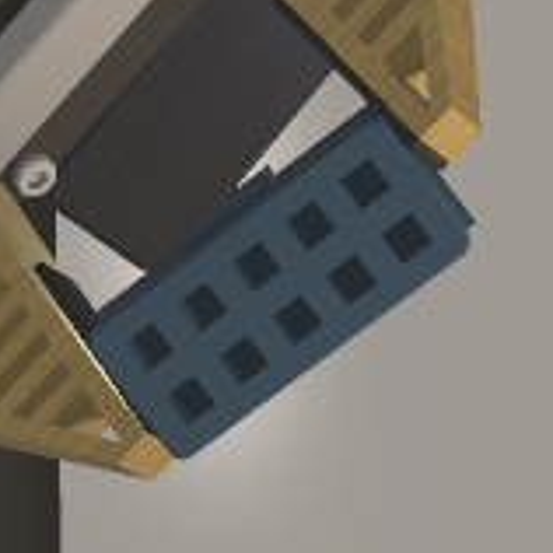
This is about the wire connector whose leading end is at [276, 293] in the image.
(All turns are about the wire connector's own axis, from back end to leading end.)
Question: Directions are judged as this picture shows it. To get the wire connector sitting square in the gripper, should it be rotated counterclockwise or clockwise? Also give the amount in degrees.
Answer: counterclockwise, 10.2°

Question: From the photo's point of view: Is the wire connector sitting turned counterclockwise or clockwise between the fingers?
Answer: clockwise

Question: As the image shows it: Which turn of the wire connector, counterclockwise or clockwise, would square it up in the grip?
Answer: counterclockwise
